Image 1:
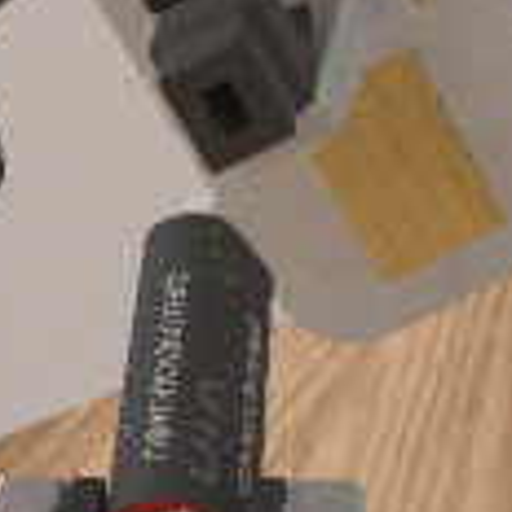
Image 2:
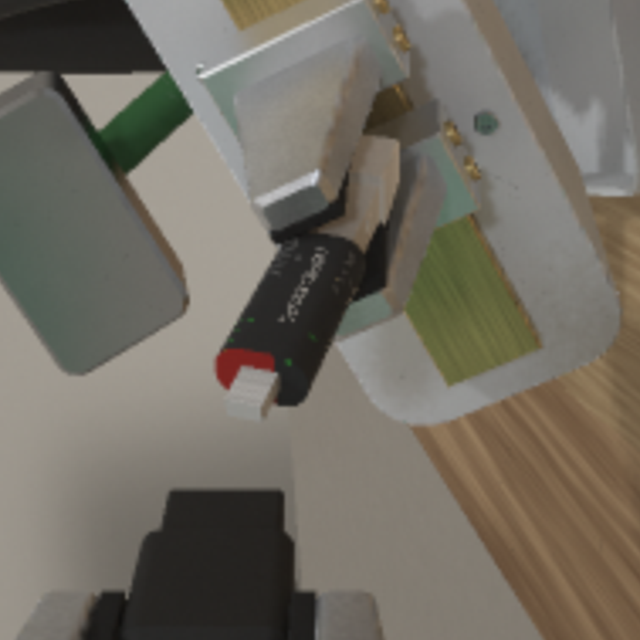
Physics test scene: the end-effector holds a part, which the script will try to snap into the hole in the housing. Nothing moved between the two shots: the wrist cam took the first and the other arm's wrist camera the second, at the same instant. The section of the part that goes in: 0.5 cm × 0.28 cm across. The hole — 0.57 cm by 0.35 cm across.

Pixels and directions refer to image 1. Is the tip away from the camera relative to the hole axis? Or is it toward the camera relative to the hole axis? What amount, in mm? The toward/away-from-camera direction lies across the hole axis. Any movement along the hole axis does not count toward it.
Toward, 0.1 mm
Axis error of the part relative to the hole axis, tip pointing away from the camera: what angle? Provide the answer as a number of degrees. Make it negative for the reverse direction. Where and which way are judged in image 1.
-20.4
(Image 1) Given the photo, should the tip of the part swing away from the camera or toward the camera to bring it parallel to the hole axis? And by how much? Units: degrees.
Away, 20.4°
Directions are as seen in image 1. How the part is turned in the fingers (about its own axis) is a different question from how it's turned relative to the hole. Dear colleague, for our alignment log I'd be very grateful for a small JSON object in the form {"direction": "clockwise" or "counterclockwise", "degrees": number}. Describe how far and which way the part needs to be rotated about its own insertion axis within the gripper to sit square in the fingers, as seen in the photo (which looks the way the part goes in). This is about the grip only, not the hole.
{"direction": "clockwise", "degrees": 27.6}
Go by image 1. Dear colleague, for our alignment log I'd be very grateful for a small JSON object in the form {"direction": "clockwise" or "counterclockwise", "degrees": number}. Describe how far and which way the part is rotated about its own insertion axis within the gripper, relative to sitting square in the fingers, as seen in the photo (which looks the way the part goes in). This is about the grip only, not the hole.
{"direction": "counterclockwise", "degrees": 27.6}
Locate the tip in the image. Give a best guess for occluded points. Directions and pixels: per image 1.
(215, 208)
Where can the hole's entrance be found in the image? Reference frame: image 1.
(226, 108)
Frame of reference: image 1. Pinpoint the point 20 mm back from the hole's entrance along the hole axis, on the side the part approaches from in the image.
(217, 196)
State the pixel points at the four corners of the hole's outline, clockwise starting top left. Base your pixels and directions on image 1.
(197, 93), (227, 78), (254, 123), (225, 138)
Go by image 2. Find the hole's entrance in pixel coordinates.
(227, 527)
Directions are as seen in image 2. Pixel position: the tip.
(243, 410)
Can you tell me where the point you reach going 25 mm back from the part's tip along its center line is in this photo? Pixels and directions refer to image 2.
(306, 289)
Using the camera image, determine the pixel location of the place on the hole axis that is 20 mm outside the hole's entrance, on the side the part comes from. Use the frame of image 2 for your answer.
(242, 423)
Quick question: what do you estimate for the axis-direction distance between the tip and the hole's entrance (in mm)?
22.7 mm
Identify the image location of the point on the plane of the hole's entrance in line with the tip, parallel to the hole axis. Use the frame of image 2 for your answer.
(226, 527)
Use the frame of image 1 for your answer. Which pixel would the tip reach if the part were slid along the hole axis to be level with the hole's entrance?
(225, 107)
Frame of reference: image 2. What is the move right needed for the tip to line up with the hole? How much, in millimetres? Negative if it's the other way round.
0.1
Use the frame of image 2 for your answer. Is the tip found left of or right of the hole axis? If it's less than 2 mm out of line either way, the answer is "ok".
ok
